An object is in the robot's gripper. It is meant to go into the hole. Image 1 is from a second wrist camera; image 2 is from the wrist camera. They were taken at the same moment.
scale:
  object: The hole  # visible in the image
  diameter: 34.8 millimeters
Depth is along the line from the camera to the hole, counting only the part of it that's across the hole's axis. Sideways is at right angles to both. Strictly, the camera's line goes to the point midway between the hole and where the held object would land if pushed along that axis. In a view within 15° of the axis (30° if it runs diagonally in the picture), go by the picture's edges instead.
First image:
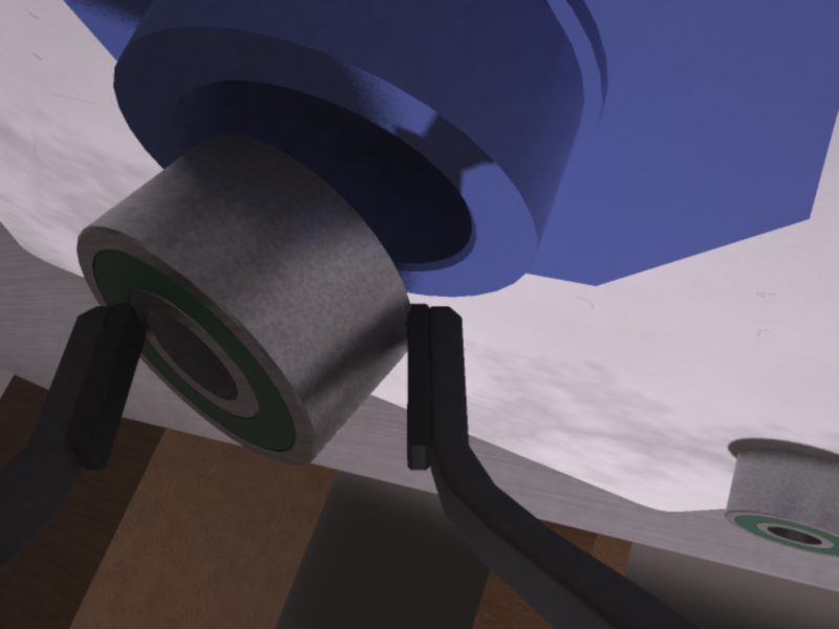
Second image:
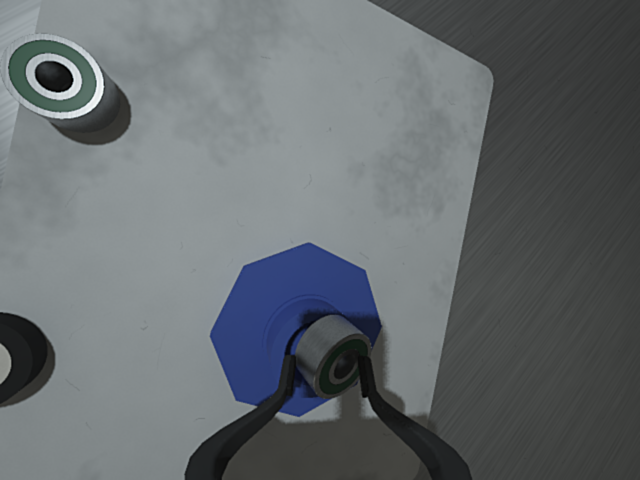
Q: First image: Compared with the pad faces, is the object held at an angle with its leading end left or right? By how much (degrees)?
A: Right, 35°
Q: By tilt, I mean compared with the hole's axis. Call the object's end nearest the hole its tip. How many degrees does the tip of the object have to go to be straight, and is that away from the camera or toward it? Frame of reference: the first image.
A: 9°, toward the camera
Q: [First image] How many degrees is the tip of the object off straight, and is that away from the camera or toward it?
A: 9°, away from the camera
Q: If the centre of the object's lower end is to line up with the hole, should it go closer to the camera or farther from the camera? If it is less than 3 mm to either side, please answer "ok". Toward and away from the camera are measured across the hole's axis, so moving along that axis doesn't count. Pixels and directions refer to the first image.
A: Closer
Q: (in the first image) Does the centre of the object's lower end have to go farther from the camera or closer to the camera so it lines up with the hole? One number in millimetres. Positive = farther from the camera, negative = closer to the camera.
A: -7
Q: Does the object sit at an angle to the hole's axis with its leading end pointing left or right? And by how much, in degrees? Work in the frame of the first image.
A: Right, 20°
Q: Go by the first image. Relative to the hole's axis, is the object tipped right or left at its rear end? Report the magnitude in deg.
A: Left, 20°
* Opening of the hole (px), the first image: [324, 190]
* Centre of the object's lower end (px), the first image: [296, 260]
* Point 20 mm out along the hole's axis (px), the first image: [252, 348]
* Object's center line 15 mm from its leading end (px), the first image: [207, 343]
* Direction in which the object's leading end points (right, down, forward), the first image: [0.58, -0.64, 0.50]
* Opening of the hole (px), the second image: [316, 352]
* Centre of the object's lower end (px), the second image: [323, 344]
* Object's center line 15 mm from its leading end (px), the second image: [341, 363]
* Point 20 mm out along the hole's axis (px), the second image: [329, 372]
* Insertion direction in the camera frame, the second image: [-0.31, -0.05, 0.95]
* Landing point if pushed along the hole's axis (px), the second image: [320, 339]
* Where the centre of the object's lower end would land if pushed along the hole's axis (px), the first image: [317, 215]
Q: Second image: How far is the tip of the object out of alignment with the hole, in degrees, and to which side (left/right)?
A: 6 degrees, left
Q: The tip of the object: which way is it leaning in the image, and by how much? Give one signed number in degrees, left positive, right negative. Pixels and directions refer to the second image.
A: 6°
